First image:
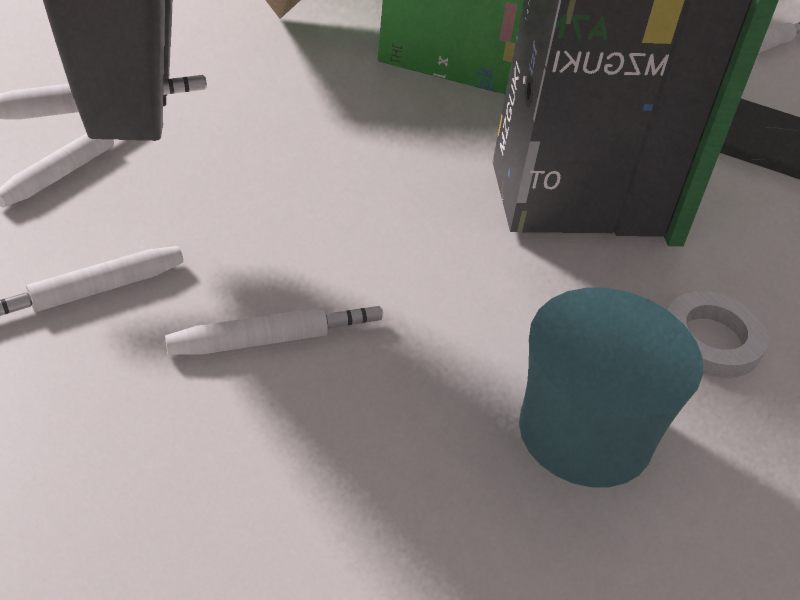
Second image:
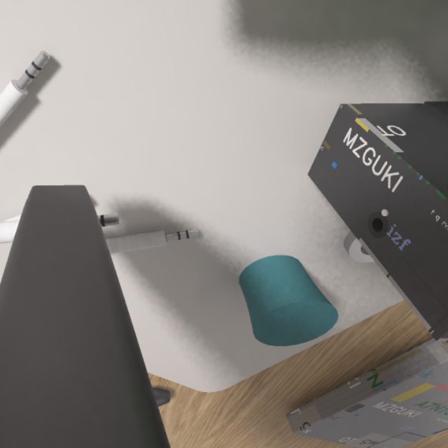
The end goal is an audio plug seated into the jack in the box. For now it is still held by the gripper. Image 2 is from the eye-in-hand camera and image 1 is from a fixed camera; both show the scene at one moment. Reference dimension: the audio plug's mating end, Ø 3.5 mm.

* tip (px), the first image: (206, 81)
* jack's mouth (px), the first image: (529, 91)
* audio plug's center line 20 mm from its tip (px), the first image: (119, 92)
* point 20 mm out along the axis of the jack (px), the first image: (447, 88)
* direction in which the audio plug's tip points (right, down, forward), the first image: [0.96, -0.17, 0.23]
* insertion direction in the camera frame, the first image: [0.99, 0.00, 0.13]
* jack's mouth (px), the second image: (377, 224)
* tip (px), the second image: (118, 218)
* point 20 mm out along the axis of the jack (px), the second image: (311, 225)
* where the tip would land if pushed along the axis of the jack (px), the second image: (378, 216)
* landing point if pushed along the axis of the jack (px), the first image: (526, 91)
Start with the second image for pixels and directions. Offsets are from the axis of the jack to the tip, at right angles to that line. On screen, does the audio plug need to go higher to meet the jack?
No
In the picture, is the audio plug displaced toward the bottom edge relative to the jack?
No
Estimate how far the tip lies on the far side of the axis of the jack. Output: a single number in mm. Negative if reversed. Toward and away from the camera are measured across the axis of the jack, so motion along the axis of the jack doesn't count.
0
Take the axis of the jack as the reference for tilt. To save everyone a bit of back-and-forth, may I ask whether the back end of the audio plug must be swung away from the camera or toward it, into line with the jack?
Toward
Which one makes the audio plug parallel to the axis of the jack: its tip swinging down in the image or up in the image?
down
